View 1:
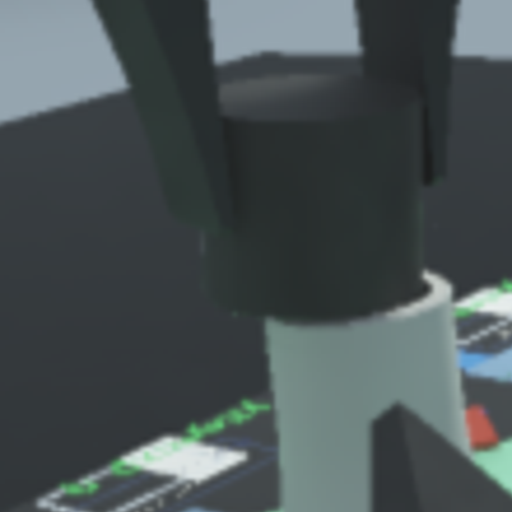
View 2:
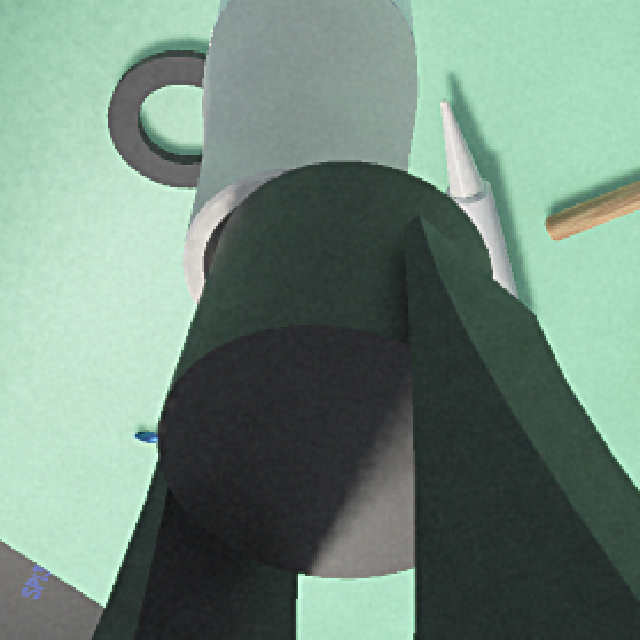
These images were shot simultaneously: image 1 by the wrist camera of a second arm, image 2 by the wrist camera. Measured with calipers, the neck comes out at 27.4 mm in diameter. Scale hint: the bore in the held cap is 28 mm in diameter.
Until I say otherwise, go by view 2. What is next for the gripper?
Tilt the held cap's rear end 5.3 degrees right, pivoting on its leading end. Shift the held cap 6.3 mm left. Then slide it straight on.
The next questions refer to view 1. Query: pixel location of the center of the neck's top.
(356, 295)
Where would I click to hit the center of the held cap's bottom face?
(313, 286)
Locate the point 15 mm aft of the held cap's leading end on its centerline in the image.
(310, 186)
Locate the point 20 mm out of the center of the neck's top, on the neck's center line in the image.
(341, 161)
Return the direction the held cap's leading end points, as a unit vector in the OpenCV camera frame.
[0.03, 0.97, 0.23]
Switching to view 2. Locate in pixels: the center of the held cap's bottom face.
(353, 278)
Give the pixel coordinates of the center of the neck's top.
(299, 269)
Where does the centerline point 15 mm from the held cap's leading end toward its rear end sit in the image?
(340, 365)
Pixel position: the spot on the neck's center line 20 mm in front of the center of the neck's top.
(291, 389)
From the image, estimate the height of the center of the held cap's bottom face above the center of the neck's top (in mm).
1.6
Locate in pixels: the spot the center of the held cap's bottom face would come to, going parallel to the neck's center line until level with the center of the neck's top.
(353, 270)
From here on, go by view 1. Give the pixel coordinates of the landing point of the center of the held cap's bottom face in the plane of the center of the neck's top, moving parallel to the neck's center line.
(315, 296)
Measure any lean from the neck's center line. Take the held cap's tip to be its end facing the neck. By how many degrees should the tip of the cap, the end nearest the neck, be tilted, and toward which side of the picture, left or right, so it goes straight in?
4.8° to the right
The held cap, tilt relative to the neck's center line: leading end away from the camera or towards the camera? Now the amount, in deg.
2.1 degrees away
